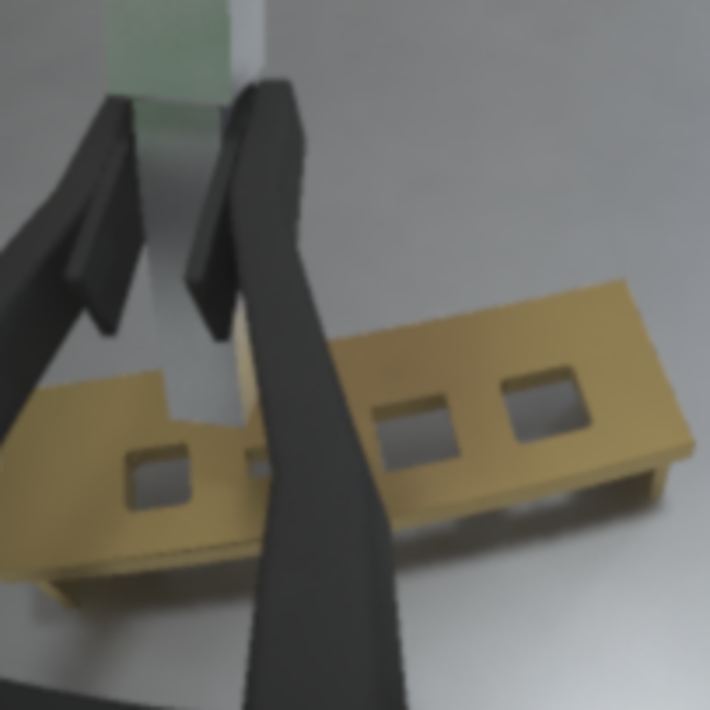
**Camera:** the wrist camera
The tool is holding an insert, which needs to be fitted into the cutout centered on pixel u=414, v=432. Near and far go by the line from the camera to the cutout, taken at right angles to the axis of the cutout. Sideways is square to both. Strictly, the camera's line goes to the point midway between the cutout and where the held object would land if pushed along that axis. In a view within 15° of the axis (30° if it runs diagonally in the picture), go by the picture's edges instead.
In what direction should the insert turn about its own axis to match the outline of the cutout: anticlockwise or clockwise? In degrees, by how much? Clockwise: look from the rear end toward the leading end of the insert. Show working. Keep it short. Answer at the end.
Across its leading end, its midline runs from [186, 401] to [248, 407]
Matched to the cutout, that would run from [185, 405] to [249, 403]
So it's rolled about 14° clockwise
Answer: Anticlockwise, 14°
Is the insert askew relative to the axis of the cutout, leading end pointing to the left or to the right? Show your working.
Leading end at [217, 404]
50 mm back along its center line: [191, 108]
If it were straight, that would be at [111, 187]
The difference has a component of 90.7 px to the right
At about 7.46 px/mm, that's 90.7 / 7.46 = 12.2 mm
Its rear end leans asin(12.2 / 50) = 14° that way, so its leading end points to the left
Answer: Left
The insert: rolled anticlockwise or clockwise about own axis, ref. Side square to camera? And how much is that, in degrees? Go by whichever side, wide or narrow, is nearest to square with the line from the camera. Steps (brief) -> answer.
Across its leading end, its midline runs from [186, 401] to [248, 407]
Square to the camera, that would run from [185, 407] to [249, 401]
So it's rolled about 19° clockwise
Answer: Clockwise, 19°
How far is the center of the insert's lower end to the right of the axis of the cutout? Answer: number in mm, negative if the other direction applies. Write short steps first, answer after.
Leading end at [217, 404], cutout at [414, 432]
Gap along the axis ≈ 19.5 mm
Pushed straight in, it lands at [248, 460]
Its miss has a component of 165.4 px to the left
Scale that way ≈ 5.54 px/mm
Offset = 165.4 / 5.54 = 29.9 mm
Answer: -29.9
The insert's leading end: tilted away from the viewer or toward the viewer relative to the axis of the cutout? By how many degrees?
Toward, 19°
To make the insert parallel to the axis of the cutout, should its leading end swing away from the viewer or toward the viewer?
Away
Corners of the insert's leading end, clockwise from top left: [195, 382], [256, 389], [241, 427], [177, 420]
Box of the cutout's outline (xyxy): [370, 392, 461, 473]
